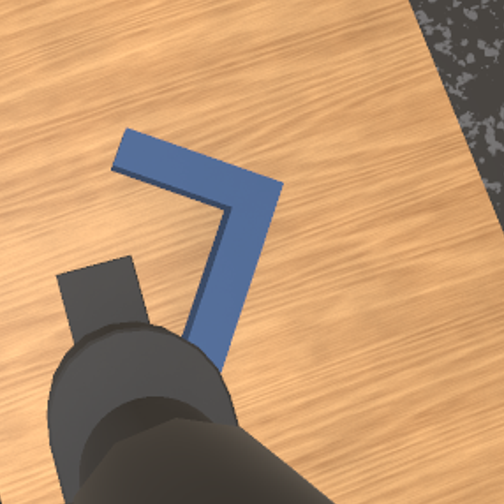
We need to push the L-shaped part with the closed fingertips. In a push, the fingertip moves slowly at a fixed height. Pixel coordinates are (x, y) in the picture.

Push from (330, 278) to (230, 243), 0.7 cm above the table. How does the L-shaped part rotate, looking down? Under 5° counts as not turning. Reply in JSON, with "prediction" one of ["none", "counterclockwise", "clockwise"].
{"prediction": "none"}
